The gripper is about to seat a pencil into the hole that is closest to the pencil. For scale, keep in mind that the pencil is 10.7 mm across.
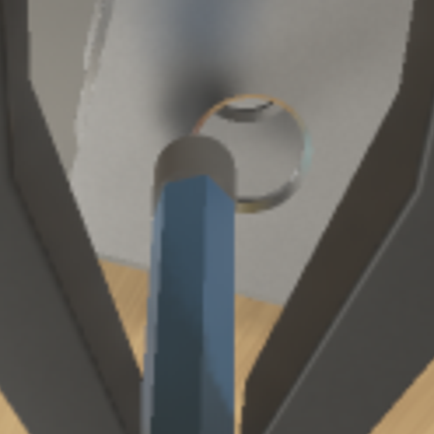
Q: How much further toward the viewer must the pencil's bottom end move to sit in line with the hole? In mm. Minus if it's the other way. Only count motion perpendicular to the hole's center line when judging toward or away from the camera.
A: -2
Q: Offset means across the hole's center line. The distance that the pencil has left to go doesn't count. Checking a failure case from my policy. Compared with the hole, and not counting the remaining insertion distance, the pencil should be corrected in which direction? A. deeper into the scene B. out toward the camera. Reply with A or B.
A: A
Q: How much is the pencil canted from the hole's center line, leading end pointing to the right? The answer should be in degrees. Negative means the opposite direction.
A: 0
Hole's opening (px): (249, 156)
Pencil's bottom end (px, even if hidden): (194, 169)
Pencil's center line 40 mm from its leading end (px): (188, 360)
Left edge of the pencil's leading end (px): (161, 170)
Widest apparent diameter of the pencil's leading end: 66 px
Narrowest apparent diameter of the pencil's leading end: 62 px
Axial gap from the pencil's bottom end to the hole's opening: 7 mm
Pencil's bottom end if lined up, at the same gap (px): (249, 185)
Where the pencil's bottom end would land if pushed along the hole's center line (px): (195, 140)
